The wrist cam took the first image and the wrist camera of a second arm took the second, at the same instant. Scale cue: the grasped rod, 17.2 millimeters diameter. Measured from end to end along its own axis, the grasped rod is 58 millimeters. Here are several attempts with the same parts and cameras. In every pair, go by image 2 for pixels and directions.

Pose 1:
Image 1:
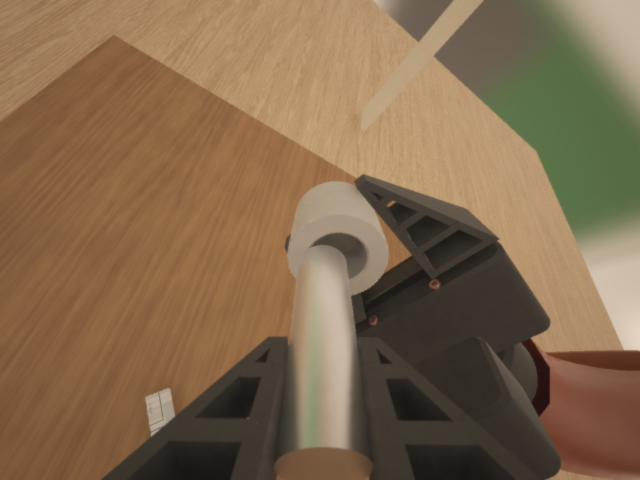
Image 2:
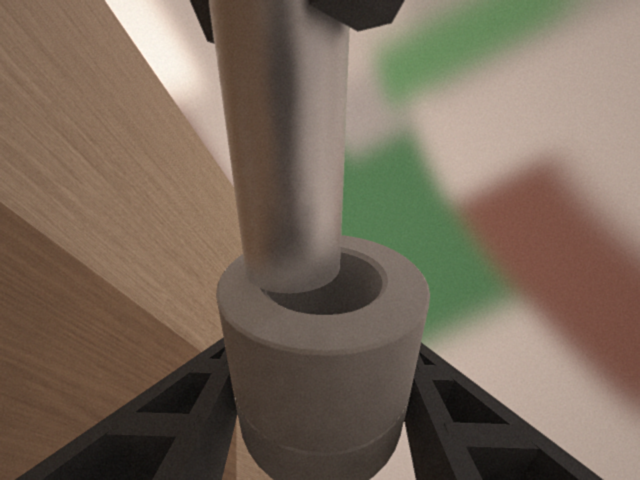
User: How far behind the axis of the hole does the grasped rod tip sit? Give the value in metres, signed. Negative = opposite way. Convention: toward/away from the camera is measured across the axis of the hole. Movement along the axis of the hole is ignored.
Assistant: 0.0024
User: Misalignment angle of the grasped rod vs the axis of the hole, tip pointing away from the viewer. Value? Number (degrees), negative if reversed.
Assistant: 1
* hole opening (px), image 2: (322, 272)
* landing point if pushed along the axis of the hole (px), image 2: (293, 266)

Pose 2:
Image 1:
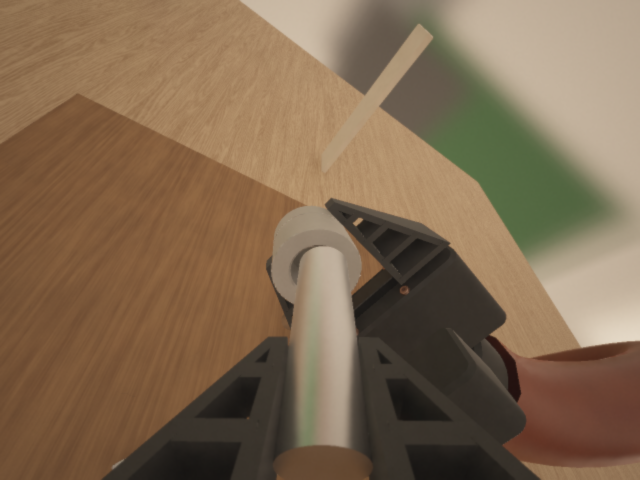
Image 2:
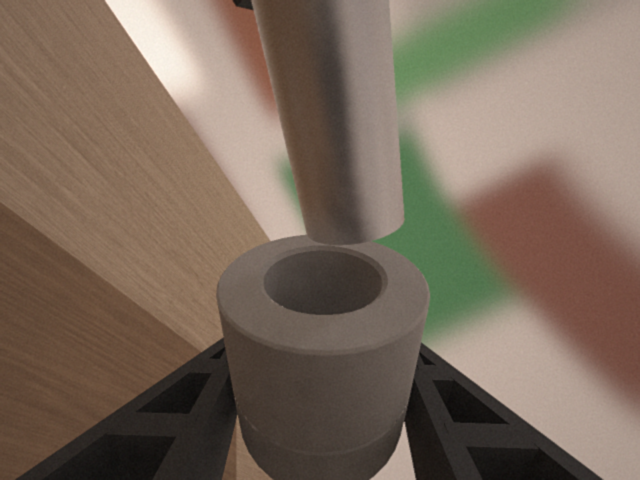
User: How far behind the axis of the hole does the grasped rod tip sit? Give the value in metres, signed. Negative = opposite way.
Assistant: 0.0040
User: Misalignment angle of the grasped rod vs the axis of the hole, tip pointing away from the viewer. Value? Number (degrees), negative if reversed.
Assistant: 1
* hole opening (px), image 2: (322, 272)
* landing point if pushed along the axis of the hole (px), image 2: (351, 263)

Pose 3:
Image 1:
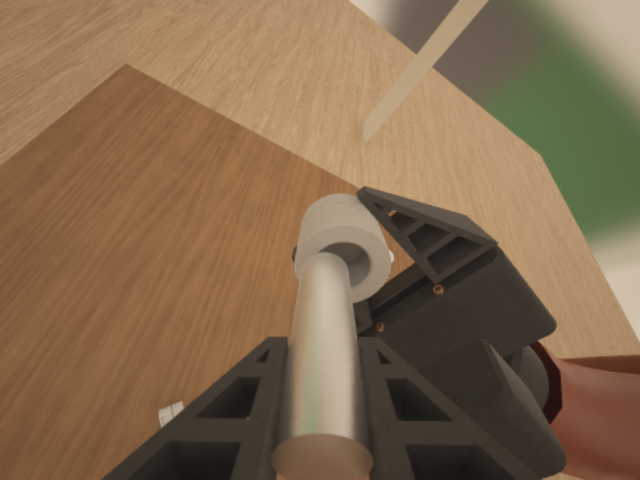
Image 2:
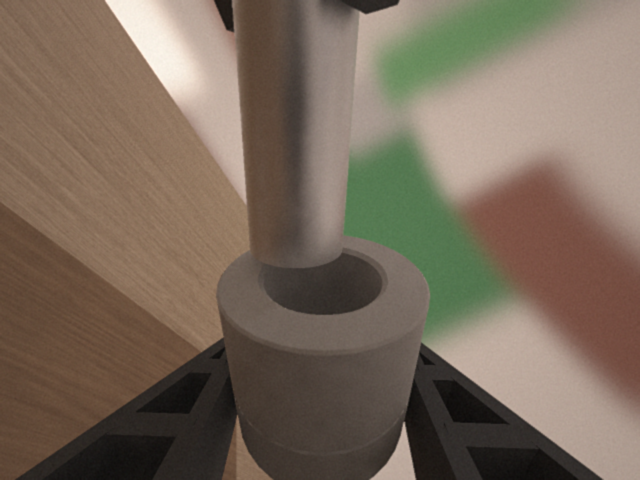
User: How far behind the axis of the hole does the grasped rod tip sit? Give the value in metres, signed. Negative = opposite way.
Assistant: 0.0048
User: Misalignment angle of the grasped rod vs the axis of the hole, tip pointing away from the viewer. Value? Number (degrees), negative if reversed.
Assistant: -2
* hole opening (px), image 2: (322, 272)
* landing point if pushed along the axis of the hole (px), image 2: (297, 260)
